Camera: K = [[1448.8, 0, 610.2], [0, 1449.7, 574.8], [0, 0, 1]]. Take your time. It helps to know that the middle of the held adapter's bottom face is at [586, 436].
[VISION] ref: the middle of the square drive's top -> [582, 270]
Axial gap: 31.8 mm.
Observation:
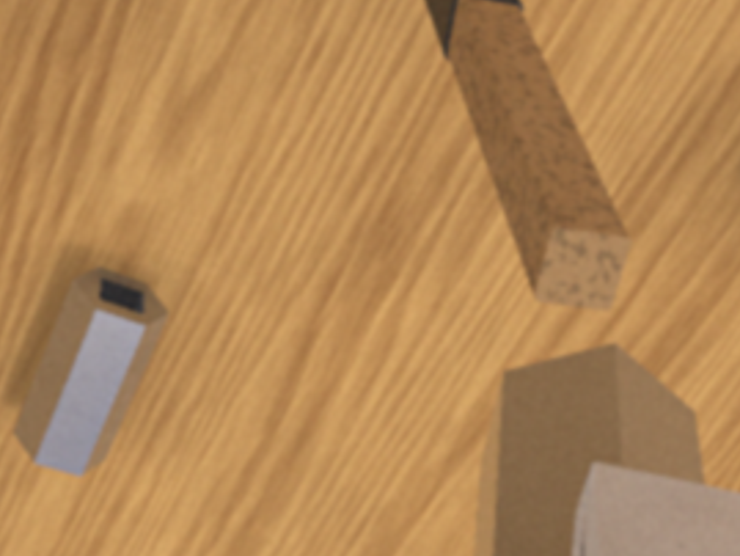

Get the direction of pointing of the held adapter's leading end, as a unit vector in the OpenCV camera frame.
[-0.03, -0.63, 0.78]

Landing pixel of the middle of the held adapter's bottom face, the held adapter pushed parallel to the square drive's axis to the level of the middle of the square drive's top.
[527, 272]

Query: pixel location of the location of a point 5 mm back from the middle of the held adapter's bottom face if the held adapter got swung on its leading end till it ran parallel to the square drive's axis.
[597, 466]

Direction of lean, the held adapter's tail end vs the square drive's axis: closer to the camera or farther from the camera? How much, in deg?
Closer, 6 deg

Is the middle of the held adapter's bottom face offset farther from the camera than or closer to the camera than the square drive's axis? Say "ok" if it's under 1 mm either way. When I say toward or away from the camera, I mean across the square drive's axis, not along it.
Closer

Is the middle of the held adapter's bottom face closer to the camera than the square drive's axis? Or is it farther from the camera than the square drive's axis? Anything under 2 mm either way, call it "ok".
Closer

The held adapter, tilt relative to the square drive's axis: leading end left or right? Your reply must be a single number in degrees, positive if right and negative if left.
10

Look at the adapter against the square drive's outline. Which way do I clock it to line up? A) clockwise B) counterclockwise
A

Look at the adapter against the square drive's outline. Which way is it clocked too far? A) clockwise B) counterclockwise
B

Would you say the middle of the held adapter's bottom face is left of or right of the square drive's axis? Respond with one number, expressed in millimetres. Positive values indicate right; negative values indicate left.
-5.9
